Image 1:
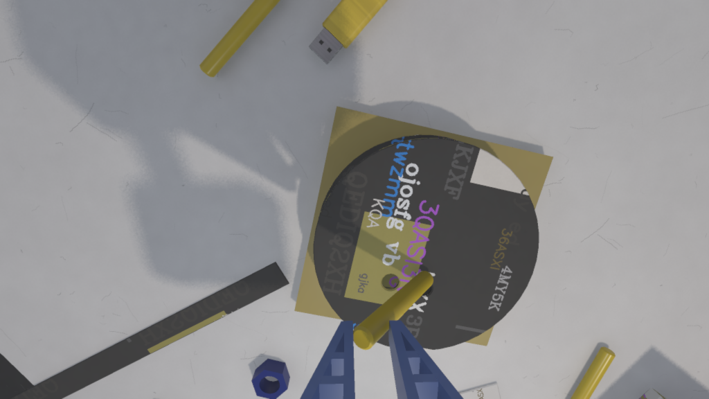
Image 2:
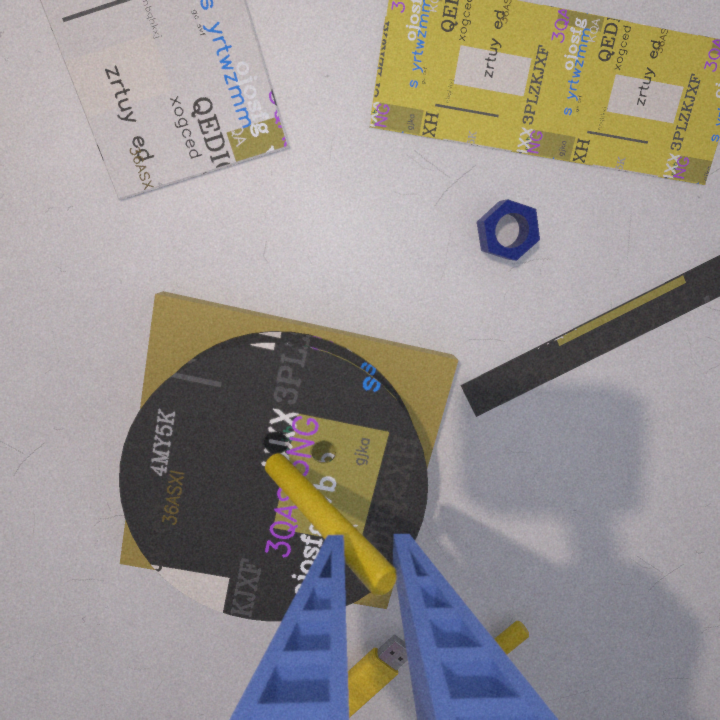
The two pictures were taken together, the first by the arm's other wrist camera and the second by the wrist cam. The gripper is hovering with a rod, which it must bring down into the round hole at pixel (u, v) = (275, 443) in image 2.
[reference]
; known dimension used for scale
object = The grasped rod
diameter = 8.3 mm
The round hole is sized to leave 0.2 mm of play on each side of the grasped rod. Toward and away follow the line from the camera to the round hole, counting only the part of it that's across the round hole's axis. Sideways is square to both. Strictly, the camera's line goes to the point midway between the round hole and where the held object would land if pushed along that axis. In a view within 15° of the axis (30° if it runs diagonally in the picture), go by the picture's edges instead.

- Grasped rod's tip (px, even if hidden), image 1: (425, 278)
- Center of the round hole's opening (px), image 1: (423, 288)
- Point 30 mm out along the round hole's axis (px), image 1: (438, 323)
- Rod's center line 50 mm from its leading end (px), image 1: (381, 320)
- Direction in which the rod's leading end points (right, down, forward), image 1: [0.49, -0.11, 0.86]
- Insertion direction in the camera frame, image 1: [-0.03, -0.24, 0.97]
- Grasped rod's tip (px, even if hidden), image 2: (274, 463)
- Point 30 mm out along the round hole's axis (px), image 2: (263, 485)
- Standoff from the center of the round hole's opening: 2 mm
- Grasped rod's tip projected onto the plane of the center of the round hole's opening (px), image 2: (275, 460)
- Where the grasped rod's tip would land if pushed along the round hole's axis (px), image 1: (425, 276)

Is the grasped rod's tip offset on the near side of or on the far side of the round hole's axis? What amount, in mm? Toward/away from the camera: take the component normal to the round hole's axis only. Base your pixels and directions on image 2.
Far side, 6 mm

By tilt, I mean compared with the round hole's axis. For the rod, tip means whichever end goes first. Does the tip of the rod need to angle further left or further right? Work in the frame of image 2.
Further right

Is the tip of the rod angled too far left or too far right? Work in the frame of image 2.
Too far left

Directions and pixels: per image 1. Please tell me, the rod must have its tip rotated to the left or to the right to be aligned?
To the left.

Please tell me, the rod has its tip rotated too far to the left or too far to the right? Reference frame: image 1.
Too far to the right.
